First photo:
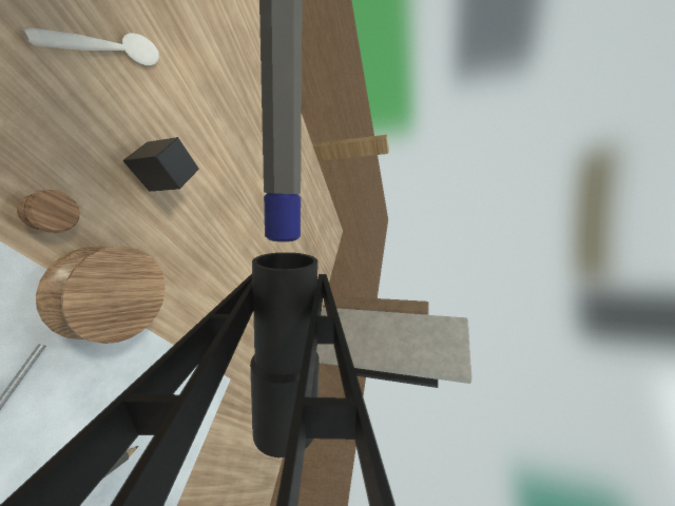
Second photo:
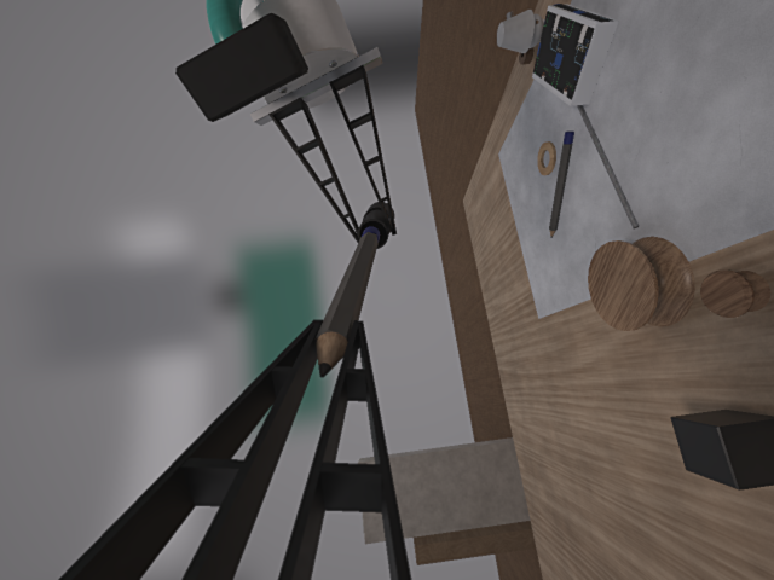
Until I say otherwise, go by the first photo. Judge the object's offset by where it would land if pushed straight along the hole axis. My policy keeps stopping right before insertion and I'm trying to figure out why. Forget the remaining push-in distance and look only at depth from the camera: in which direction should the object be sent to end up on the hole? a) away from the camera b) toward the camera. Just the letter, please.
a
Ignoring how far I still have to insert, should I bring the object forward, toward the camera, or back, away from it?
I should bring it back.
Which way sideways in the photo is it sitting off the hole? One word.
left
